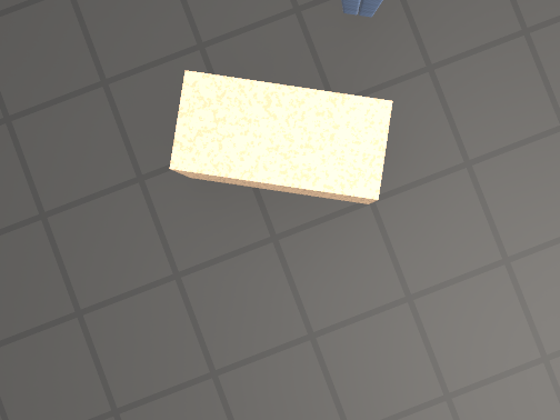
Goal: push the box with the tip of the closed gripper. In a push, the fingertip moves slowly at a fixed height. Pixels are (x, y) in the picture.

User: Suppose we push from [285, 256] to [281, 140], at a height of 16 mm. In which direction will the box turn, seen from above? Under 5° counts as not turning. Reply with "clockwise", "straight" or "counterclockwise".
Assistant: straight
